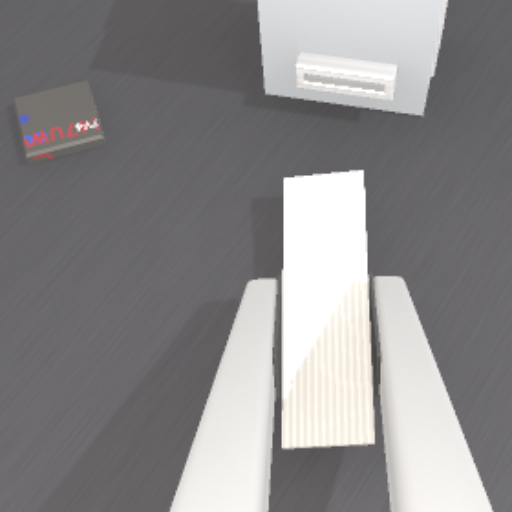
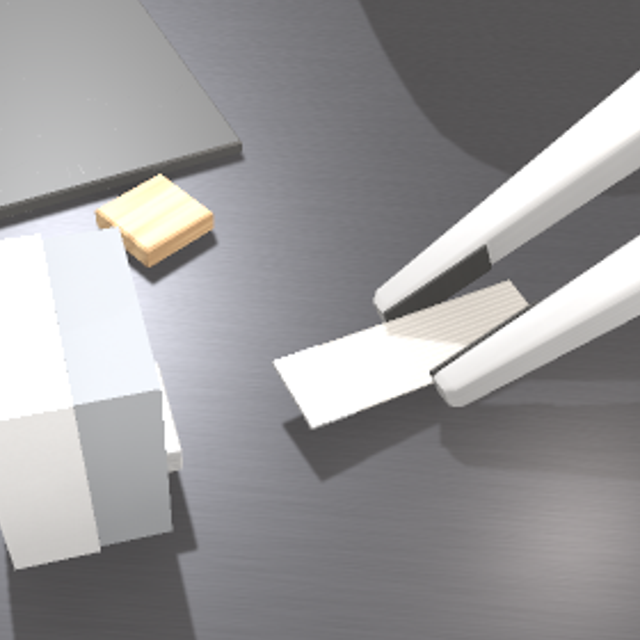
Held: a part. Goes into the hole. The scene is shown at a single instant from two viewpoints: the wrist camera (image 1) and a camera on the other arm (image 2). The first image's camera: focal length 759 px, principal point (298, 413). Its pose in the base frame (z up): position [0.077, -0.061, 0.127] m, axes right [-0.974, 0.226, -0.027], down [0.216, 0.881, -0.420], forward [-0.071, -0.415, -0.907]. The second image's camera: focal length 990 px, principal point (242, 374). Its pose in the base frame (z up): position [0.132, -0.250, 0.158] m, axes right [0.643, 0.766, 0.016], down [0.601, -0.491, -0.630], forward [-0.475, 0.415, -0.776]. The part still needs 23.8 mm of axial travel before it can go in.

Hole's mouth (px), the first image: (343, 83)
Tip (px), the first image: (323, 175)
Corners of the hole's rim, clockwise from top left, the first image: (304, 74), (384, 85), (383, 93), (304, 82)
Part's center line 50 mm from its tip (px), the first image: (327, 403)
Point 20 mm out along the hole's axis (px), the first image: (325, 154)
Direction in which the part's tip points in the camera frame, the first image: [0.00, -0.93, 0.37]
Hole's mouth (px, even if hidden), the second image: (170, 414)
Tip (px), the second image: (291, 395)
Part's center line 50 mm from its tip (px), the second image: (500, 319)
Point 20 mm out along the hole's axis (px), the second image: (274, 394)
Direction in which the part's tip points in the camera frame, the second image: [-0.89, 0.31, -0.34]
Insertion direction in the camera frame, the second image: [-0.97, 0.19, -0.17]
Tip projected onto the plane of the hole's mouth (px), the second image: (170, 418)
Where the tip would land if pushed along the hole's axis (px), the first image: (345, 91)
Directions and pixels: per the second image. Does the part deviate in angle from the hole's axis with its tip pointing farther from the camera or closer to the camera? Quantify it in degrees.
Closer, 10 degrees
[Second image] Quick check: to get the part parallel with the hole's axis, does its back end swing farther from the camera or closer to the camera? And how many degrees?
Closer, 10 degrees
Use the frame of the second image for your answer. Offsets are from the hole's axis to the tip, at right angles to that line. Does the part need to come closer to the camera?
Yes.
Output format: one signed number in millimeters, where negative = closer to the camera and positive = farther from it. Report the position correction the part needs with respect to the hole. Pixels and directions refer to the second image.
-2
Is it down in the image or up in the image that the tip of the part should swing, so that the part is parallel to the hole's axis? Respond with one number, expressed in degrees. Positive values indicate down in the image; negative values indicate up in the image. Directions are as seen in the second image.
-8
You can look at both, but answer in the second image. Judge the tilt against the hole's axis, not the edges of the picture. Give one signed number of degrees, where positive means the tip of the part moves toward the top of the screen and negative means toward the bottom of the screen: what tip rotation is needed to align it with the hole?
8
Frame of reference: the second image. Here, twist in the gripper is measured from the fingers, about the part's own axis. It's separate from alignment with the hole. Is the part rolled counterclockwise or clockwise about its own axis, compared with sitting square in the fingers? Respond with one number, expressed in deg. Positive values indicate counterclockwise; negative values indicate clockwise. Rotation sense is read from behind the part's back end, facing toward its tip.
+6
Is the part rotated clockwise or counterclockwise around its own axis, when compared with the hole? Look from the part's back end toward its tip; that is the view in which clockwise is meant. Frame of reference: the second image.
Counterclockwise
